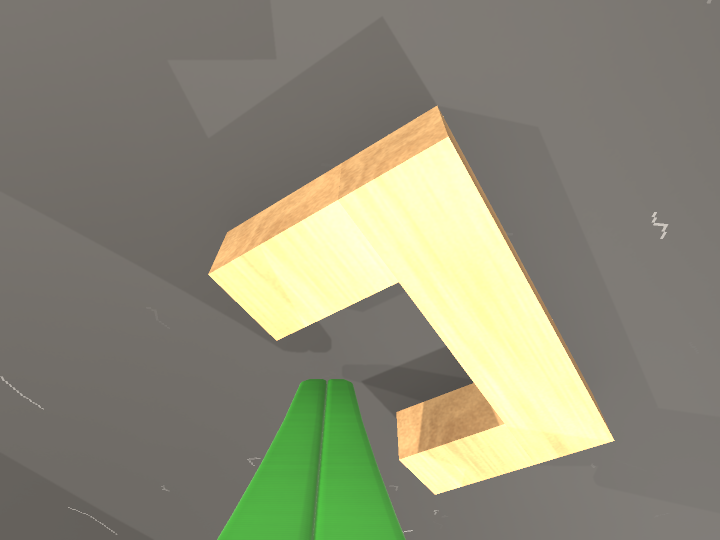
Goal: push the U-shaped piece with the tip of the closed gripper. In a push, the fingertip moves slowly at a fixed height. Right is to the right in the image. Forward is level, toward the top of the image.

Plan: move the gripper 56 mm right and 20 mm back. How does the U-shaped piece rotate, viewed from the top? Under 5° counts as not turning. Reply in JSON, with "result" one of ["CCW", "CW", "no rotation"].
{"result": "CCW"}

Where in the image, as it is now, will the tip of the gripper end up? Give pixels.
(539, 437)

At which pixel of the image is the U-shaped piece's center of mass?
(455, 336)
